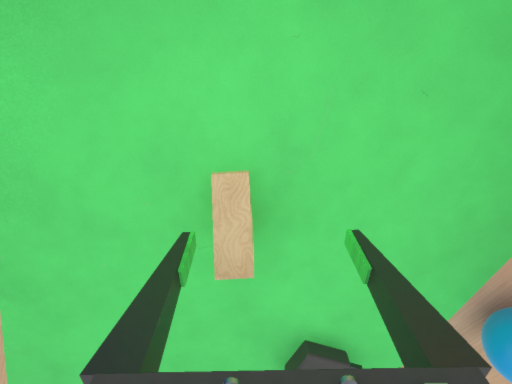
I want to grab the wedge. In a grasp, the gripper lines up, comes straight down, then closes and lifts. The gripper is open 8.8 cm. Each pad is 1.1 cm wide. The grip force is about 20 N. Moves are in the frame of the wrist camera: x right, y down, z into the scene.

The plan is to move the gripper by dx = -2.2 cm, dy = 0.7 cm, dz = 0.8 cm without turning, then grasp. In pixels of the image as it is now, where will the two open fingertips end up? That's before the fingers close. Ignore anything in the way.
(162, 246) and (304, 244)

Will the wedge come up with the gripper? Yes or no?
Yes

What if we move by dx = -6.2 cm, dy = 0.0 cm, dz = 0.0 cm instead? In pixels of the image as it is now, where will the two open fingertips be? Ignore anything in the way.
(90, 238) and (240, 236)
